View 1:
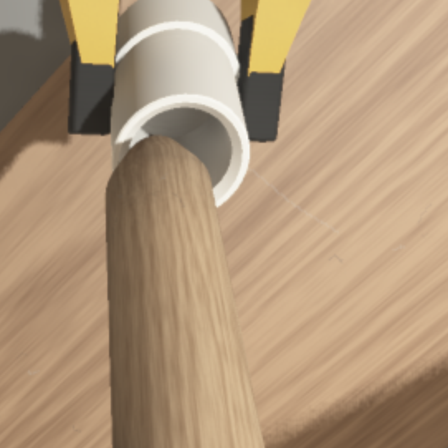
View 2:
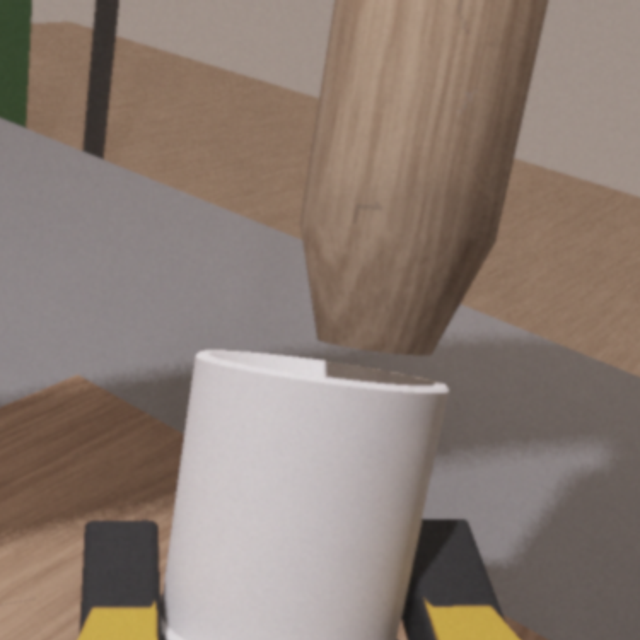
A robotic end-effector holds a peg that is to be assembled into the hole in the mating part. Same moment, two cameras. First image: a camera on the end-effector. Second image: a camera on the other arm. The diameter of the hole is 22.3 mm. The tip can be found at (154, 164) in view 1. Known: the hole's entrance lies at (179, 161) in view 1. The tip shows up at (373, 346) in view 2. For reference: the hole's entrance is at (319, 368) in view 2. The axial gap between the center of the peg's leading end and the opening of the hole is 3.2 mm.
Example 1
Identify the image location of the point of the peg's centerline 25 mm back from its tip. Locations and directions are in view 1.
(161, 228)
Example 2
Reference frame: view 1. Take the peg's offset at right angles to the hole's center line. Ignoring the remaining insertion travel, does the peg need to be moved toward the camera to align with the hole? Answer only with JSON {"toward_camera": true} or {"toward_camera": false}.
{"toward_camera": false}
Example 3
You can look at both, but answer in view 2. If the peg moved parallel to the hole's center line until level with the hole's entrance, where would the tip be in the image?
(368, 374)
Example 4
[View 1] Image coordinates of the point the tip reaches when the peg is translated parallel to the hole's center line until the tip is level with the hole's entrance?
(154, 157)
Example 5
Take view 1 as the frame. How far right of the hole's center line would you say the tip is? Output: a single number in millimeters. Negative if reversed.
-5.3
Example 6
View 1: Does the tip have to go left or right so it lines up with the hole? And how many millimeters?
5.3 mm right
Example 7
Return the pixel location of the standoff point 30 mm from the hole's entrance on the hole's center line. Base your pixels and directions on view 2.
(367, 92)
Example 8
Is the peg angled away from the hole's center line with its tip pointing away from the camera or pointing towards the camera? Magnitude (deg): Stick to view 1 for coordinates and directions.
2° away
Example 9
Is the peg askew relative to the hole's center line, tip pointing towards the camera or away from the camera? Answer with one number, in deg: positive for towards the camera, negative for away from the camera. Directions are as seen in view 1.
-2
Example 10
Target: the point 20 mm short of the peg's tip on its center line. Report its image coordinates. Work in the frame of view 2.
(408, 163)
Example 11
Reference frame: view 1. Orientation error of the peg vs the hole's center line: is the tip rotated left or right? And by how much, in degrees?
1° left
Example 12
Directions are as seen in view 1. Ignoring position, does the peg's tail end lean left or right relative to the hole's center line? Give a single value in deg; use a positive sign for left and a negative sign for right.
-1
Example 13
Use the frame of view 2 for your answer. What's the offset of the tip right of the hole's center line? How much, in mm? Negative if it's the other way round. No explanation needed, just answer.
+5.6
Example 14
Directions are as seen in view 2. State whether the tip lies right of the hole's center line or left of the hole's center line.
right
